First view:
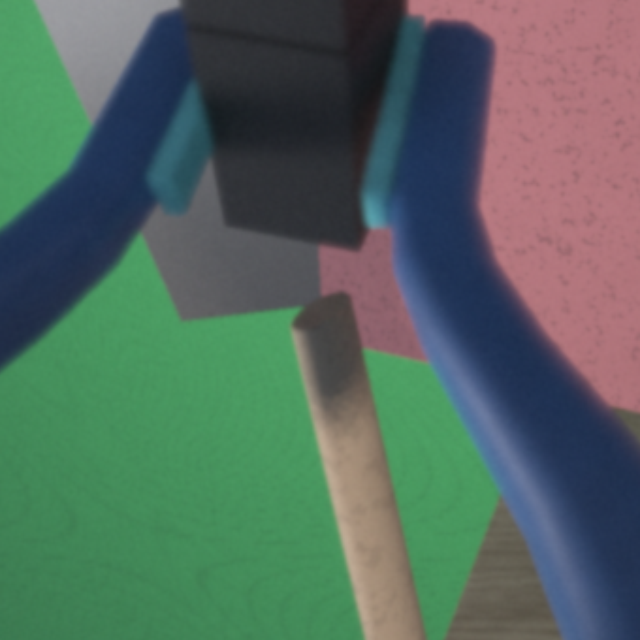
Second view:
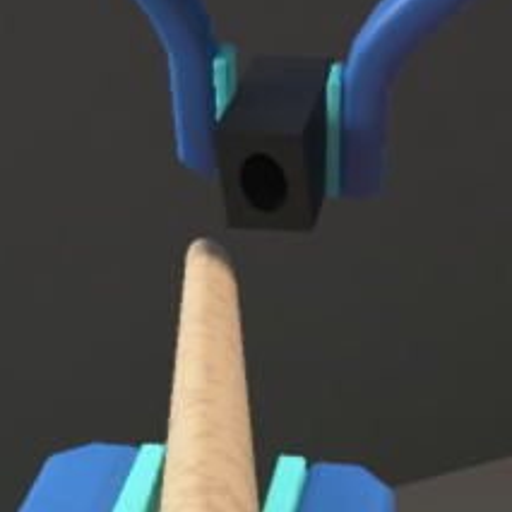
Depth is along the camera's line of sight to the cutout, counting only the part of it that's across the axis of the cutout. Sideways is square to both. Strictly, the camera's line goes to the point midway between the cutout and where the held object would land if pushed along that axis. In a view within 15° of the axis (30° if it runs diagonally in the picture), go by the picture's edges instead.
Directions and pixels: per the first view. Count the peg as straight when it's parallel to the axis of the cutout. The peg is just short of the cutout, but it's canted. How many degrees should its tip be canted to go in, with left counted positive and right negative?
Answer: -5.9°

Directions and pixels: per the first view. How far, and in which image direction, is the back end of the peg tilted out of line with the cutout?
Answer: 5.9° to the right

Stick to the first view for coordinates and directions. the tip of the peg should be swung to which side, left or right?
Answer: right

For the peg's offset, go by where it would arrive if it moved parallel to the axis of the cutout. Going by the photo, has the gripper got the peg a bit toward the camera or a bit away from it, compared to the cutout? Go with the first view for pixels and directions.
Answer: A bit away from the camera, 1.7 mm.

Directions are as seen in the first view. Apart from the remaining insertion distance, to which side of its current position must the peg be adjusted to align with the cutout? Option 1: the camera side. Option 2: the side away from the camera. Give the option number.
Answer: 1

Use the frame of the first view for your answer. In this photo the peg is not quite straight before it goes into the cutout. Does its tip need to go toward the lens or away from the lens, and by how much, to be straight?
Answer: Toward the lens, 25.4°

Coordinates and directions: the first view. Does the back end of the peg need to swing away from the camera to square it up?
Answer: Yes

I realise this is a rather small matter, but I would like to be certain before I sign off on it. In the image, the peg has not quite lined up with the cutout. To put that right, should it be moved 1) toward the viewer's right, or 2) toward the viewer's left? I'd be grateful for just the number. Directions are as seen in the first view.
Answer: 1

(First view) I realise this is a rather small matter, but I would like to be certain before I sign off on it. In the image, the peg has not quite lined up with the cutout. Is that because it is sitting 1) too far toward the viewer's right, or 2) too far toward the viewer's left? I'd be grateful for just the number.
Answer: 2

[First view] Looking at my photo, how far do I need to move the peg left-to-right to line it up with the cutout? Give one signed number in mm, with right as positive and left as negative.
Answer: +1.5 mm
